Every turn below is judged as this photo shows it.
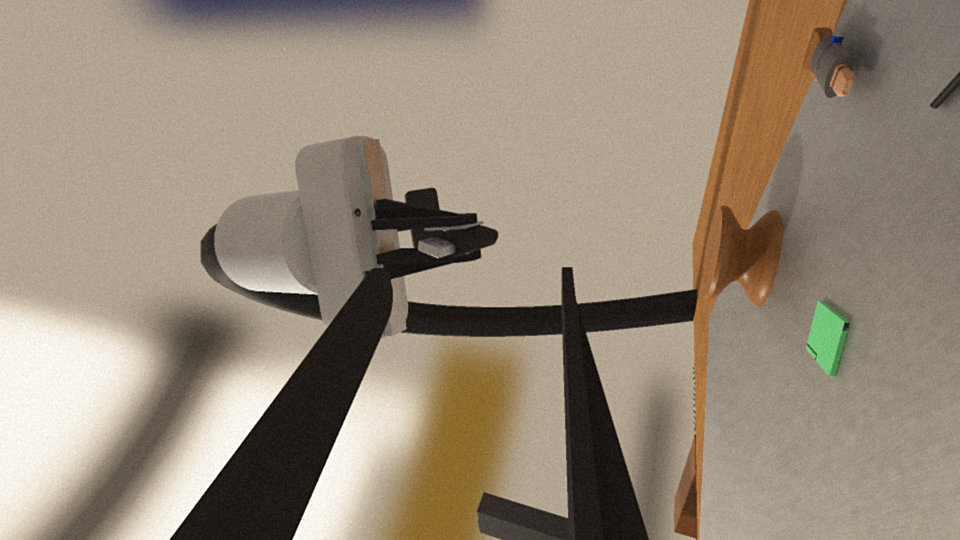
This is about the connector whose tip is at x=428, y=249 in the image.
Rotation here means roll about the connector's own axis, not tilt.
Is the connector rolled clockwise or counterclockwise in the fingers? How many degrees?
18° clockwise
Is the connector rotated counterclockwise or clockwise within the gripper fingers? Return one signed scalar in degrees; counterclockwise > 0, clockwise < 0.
-18
